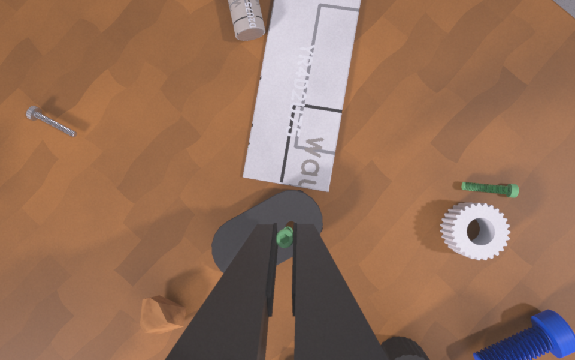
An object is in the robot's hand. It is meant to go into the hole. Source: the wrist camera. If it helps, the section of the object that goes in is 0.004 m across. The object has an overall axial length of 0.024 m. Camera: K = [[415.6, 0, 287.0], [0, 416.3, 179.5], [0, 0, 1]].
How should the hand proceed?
It's lined up and straight, so push it straight in.
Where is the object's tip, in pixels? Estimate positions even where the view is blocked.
(287, 231)
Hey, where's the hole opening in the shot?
(291, 227)
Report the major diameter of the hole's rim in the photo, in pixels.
12 px
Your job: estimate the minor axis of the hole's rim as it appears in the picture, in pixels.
11 px
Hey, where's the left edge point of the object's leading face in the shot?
(282, 231)
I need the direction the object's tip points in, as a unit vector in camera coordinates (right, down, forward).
[0.05, 0.01, 1.00]
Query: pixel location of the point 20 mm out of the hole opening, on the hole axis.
(288, 230)
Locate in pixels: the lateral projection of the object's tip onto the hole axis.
(288, 230)
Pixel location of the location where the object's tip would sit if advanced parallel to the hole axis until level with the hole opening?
(290, 227)
